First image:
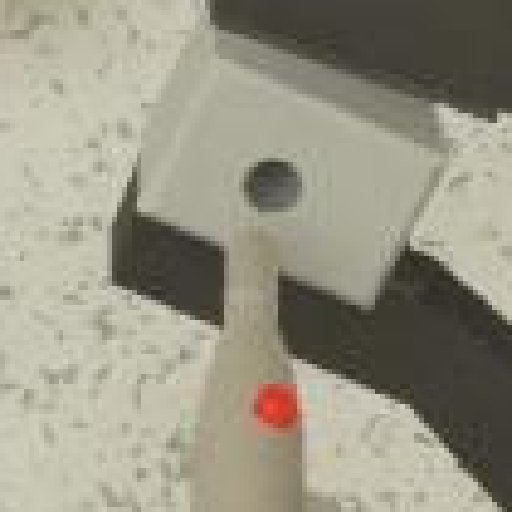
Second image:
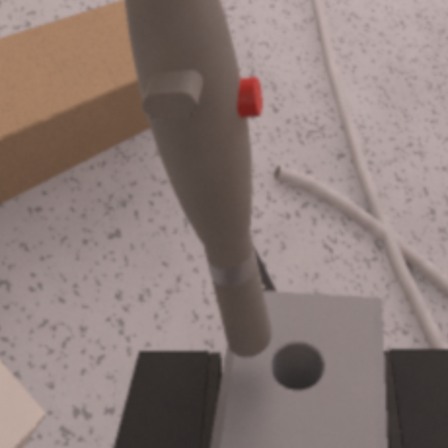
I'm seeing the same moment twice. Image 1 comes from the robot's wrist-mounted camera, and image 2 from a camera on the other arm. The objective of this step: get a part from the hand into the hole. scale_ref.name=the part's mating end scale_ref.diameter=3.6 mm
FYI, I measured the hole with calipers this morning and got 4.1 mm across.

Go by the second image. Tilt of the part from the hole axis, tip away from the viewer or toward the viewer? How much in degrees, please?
1 degree away

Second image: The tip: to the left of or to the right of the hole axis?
Left

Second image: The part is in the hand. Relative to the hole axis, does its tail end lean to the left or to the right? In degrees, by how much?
9 degrees left

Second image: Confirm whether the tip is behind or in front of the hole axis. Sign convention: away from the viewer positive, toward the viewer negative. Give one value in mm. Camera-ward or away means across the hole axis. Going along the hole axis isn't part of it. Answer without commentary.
0
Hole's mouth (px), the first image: (273, 187)
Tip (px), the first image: (253, 249)
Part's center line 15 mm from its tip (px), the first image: (250, 383)
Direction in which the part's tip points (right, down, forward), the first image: [0.01, -0.46, 0.89]
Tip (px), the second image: (250, 337)
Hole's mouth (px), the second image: (297, 365)
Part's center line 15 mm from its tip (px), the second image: (213, 181)
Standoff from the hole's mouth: 3 mm
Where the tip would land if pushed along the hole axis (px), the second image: (250, 363)
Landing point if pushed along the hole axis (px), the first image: (252, 233)

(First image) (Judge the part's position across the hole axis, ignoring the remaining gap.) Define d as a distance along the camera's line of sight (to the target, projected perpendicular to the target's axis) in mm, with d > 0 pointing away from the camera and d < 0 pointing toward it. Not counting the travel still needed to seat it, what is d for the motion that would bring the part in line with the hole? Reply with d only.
-3

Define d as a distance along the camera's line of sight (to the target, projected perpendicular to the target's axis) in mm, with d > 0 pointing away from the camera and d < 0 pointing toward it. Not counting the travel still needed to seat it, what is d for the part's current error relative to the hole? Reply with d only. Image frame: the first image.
3

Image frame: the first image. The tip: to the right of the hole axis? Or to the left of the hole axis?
Left

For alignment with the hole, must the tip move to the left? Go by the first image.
No
